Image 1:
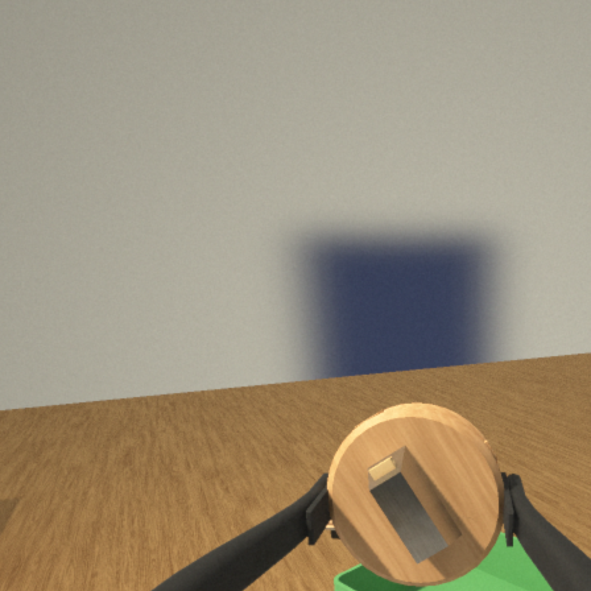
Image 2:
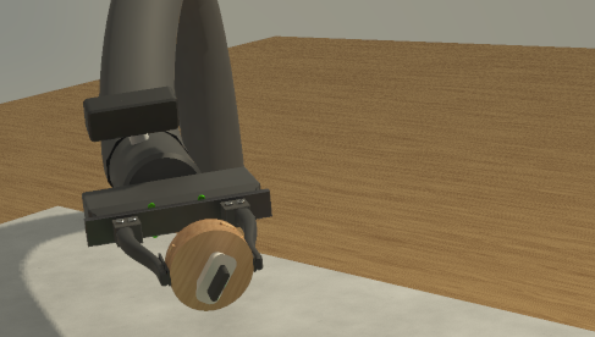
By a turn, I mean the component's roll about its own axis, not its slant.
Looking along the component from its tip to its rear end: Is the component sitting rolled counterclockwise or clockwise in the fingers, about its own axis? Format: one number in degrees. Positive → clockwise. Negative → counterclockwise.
32
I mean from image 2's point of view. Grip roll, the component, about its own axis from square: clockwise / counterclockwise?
Clockwise
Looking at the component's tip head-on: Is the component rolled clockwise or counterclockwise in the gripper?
Clockwise
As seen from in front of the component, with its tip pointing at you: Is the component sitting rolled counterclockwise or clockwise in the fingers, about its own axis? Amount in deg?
Clockwise, 32°
